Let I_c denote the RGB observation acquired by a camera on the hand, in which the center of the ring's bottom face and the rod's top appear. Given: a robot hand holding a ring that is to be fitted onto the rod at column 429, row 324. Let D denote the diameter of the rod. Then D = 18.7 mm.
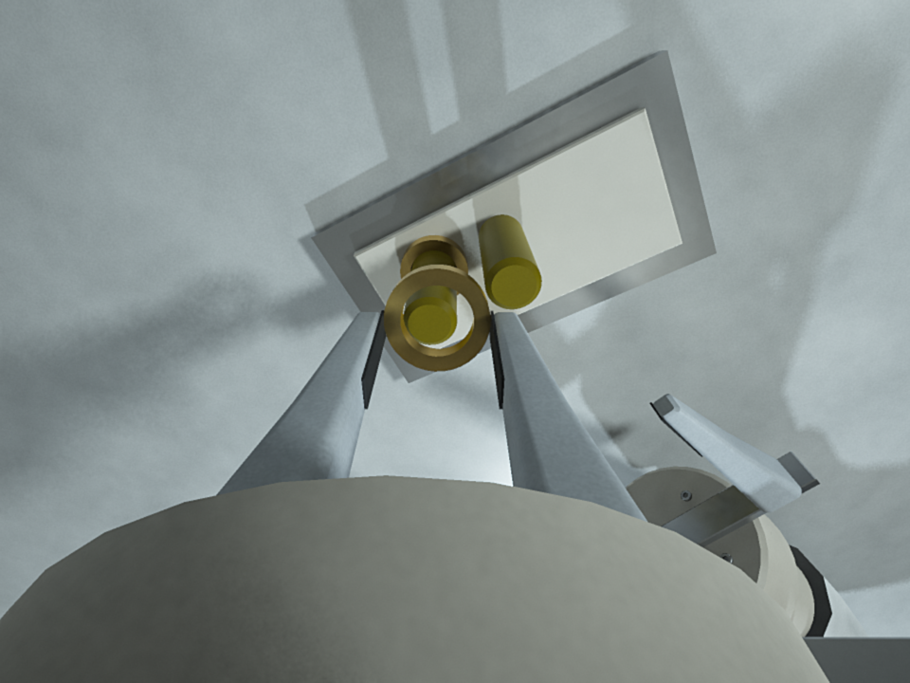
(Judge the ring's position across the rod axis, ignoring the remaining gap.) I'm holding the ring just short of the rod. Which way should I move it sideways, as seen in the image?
Left.

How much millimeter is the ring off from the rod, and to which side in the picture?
2 mm to the right

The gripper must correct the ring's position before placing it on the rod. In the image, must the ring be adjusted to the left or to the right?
To the left

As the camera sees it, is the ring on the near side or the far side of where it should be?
the near side

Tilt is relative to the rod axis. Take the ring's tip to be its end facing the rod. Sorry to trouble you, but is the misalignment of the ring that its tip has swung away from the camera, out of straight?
Yes
